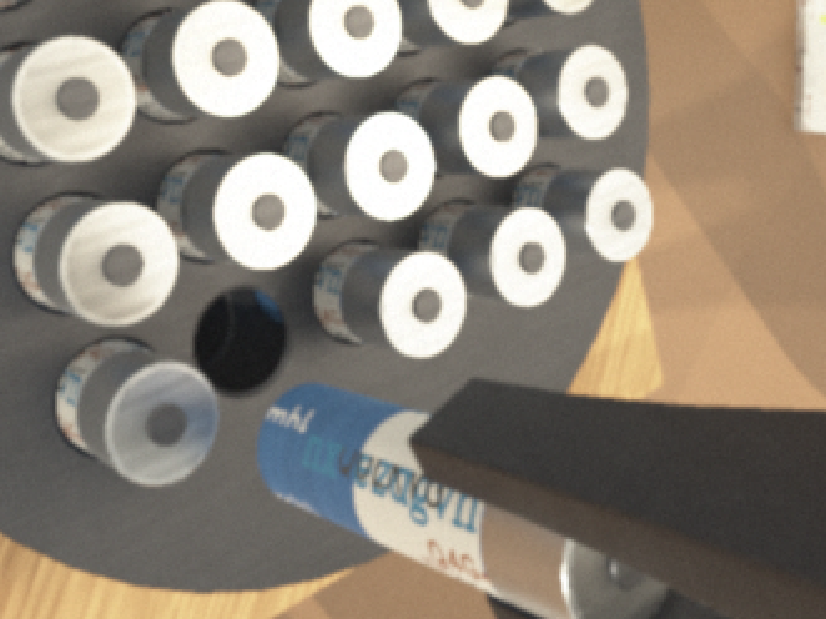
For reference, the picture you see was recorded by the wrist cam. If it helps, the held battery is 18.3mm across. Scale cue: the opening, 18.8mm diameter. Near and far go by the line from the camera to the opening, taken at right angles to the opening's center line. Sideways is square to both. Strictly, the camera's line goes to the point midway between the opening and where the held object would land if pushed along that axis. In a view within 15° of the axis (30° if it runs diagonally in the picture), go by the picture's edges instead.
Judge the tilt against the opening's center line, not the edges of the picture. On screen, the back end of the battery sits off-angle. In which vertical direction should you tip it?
Down
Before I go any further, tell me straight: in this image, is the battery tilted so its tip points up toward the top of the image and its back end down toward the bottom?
No
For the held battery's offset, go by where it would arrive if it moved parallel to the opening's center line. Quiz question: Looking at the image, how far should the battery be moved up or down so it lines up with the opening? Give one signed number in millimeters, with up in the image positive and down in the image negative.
+11.7 mm
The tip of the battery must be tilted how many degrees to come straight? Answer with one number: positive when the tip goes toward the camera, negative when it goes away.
-2°
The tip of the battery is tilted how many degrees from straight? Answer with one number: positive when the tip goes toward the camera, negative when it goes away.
+2°
